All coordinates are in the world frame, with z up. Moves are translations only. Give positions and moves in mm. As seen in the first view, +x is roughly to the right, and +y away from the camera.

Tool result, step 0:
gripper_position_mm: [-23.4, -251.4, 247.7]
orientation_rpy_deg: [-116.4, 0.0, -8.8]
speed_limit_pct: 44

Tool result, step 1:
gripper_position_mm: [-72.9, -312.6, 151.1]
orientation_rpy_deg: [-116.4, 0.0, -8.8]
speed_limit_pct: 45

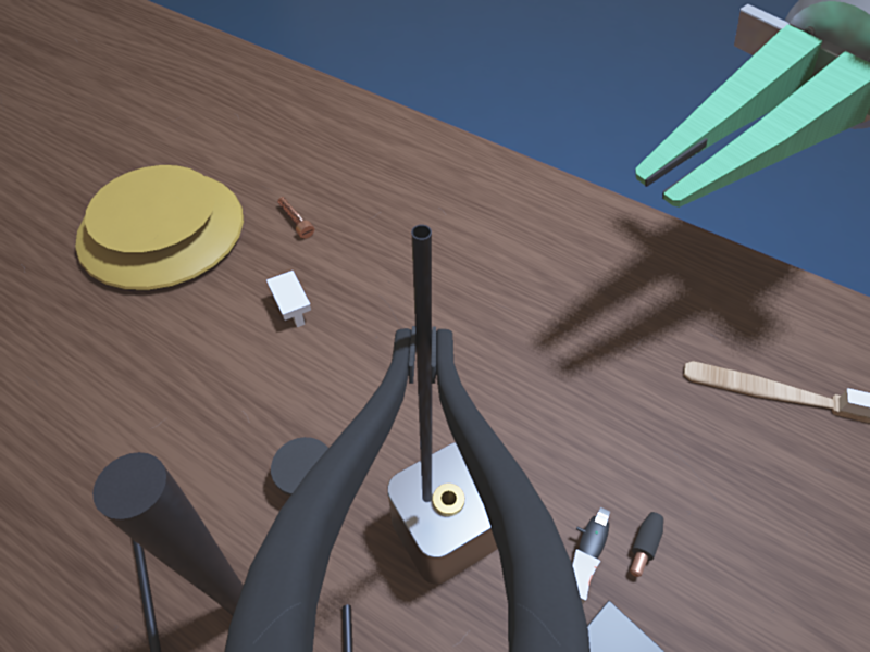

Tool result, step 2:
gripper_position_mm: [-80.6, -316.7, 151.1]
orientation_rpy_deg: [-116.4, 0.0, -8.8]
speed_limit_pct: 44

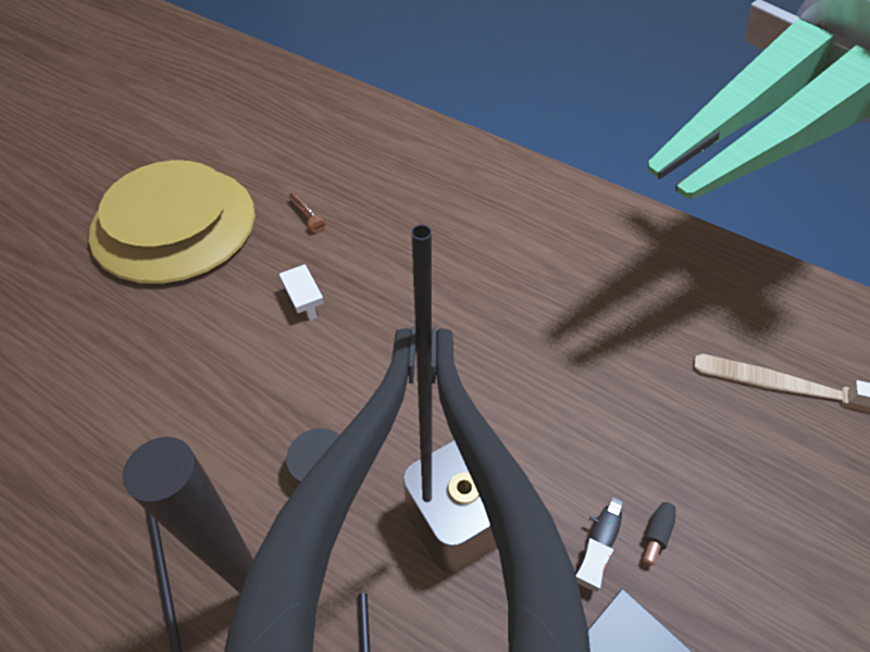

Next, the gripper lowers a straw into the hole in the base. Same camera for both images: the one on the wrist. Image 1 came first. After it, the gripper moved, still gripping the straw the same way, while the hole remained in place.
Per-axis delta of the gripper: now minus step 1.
[-7.7, -4.1, 0.0]
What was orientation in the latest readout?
[-116.4, 0.0, -8.8]
